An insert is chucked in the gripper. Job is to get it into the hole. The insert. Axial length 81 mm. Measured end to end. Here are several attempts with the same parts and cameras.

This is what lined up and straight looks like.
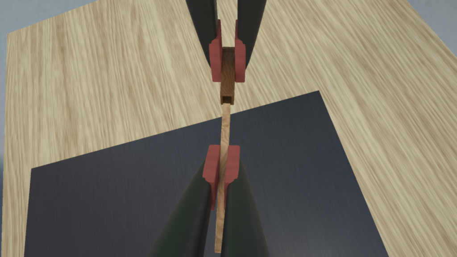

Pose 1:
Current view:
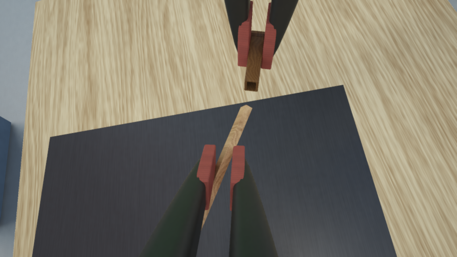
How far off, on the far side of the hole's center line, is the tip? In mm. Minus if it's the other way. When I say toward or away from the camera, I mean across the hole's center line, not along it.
3.6
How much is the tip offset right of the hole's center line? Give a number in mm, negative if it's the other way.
-1.1
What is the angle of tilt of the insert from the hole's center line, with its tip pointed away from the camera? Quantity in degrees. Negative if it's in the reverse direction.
-6
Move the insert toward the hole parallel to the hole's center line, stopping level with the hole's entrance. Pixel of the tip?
(249, 89)
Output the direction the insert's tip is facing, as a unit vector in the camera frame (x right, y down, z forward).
[0.38, -0.88, 0.27]

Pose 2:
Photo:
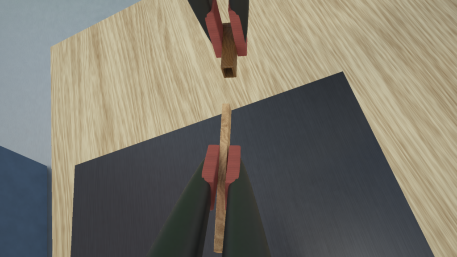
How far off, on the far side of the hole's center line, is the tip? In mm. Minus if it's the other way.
0.1
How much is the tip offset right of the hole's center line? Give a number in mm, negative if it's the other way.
0.0
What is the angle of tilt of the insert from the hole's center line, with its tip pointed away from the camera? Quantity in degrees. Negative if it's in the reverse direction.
0
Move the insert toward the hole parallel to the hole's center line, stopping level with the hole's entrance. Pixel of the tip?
(228, 72)
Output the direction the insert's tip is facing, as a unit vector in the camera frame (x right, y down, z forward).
[0.04, -0.90, 0.43]

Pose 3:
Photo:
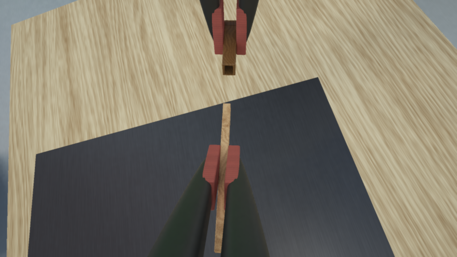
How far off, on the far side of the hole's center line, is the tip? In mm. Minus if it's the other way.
0.0
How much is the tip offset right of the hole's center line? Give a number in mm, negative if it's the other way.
0.0
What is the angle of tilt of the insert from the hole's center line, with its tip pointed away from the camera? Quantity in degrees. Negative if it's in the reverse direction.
0
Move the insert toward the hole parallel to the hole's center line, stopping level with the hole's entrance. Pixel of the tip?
(228, 70)
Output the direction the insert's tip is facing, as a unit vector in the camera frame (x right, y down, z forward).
[0.05, -0.90, 0.43]

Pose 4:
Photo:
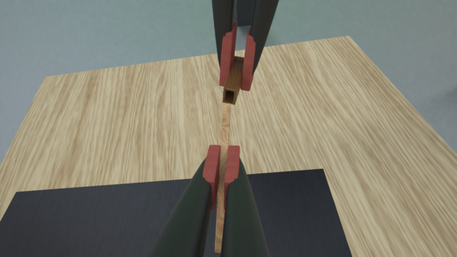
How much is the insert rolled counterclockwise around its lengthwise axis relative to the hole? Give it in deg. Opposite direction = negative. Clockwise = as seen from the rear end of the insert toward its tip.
3
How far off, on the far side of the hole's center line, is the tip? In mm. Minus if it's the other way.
-0.2
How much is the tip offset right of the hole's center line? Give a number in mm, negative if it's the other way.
0.5
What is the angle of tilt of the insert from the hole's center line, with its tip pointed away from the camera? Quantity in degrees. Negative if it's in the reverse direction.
-18
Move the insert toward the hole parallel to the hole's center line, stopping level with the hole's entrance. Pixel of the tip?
(230, 96)
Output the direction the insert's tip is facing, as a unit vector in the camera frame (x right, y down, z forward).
[0.04, -0.90, 0.43]

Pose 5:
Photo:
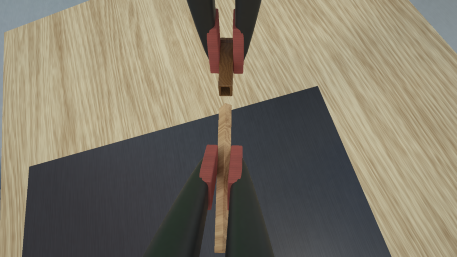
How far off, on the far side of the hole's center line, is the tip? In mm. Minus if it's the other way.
3.9
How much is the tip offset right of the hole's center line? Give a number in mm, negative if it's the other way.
0.3
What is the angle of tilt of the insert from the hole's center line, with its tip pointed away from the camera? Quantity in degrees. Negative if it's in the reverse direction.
0
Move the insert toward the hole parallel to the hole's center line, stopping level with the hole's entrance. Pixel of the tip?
(225, 94)
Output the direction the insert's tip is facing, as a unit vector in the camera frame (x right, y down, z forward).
[0.02, -0.90, 0.43]

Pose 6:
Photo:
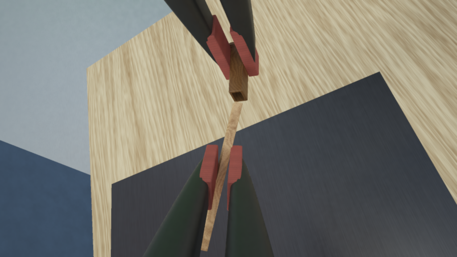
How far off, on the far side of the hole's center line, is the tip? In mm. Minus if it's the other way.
-1.9
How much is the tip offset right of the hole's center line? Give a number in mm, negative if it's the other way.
-0.2
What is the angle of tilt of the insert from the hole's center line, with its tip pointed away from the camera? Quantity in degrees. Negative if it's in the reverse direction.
-19
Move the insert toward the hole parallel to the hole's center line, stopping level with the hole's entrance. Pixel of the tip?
(238, 94)
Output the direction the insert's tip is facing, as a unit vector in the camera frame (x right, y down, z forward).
[0.23, -0.97, 0.11]

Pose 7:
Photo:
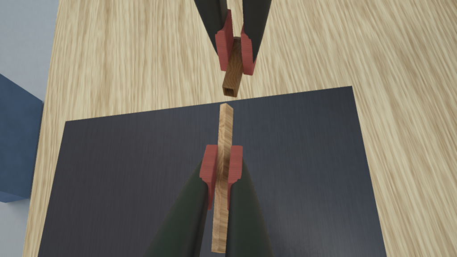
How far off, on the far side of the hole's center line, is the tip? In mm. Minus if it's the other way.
2.8
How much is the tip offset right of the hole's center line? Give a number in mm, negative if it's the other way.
0.6
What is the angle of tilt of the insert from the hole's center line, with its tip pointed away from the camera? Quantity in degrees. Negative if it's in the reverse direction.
6
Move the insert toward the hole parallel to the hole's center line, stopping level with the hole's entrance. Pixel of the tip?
(230, 94)
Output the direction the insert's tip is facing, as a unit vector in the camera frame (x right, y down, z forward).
[0.04, -0.90, 0.43]
